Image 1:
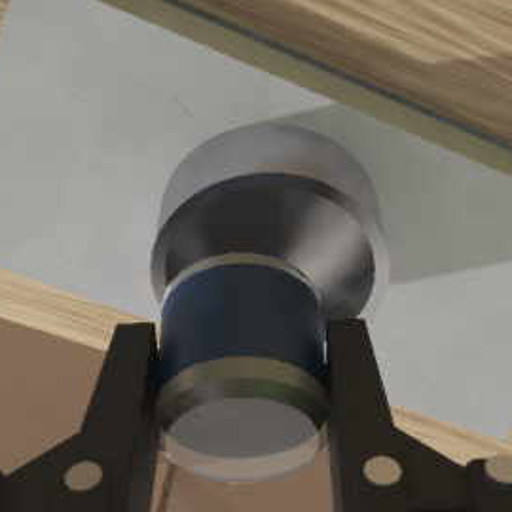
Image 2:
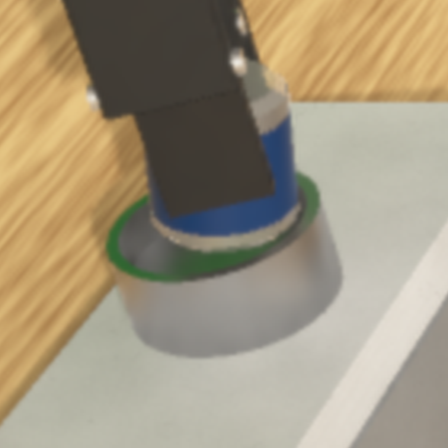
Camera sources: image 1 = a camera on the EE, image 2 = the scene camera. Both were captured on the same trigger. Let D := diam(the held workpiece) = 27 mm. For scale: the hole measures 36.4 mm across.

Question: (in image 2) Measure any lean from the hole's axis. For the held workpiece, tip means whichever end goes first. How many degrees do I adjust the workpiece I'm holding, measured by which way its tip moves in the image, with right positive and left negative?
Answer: 10°
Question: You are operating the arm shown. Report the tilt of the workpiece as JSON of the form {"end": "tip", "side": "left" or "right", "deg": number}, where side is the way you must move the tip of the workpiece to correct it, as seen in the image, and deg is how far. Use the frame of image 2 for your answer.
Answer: {"end": "tip", "side": "right", "deg": 10}
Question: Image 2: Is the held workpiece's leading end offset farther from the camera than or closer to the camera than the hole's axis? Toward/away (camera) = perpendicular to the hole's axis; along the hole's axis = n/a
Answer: Closer
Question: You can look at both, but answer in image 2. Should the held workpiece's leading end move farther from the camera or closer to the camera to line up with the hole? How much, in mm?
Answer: Farther, 5.5 mm
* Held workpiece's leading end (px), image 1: (241, 299)
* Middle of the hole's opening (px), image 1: (270, 275)
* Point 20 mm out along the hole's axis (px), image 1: (270, 353)
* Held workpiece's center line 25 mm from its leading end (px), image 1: (242, 422)
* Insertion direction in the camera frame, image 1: [-0.01, -0.54, 0.84]
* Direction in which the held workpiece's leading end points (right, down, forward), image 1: [-0.04, -0.68, 0.74]
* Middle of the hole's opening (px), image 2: (211, 220)
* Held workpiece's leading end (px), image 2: (225, 221)
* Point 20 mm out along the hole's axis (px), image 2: (182, 131)
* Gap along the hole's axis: 2.2 mm
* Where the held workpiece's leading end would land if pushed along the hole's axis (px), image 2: (228, 230)
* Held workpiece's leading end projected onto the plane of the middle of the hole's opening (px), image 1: (241, 291)
